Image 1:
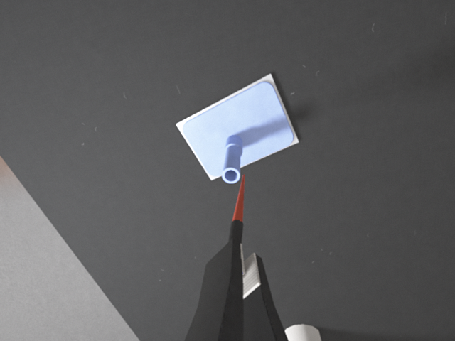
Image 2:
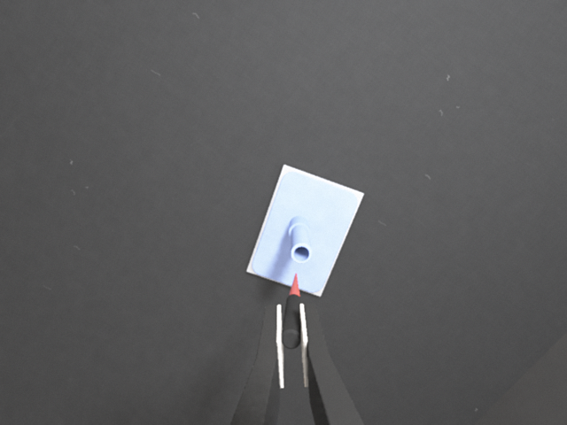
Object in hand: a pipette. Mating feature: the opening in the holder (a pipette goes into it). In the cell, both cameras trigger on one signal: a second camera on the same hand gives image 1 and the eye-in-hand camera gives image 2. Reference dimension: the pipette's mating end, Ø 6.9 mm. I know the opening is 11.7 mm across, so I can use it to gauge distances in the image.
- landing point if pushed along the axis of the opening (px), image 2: [295, 268]
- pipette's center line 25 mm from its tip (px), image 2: [295, 284]
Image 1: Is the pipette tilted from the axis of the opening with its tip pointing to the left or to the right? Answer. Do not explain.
right
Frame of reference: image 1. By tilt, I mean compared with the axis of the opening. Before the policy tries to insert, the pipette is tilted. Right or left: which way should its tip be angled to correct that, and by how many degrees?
Left, 4.2 degrees
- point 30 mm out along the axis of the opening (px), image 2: [303, 270]
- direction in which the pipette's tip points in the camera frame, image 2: [0.07, -0.06, 1.00]
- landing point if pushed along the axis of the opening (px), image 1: [243, 170]
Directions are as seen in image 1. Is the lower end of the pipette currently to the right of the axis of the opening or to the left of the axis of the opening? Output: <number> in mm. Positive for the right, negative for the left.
11.0
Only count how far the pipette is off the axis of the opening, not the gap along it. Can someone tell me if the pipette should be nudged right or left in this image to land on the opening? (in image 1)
It should be nudged left.
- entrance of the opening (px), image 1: [231, 175]
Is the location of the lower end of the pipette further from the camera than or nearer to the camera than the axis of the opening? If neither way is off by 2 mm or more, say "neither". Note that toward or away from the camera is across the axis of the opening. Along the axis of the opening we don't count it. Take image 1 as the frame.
nearer
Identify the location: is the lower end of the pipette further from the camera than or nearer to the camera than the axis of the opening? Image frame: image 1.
nearer
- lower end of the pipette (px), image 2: [296, 274]
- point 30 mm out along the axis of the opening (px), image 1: [229, 194]
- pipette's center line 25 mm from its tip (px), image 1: [241, 194]
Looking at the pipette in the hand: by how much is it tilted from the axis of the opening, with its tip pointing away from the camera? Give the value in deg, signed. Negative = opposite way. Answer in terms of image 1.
-8.2
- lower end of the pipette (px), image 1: [243, 175]
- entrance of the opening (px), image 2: [301, 253]
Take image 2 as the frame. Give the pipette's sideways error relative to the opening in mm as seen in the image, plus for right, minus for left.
-4.9 mm
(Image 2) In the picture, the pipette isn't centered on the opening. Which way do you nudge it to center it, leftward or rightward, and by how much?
Rightward, 4.9 mm
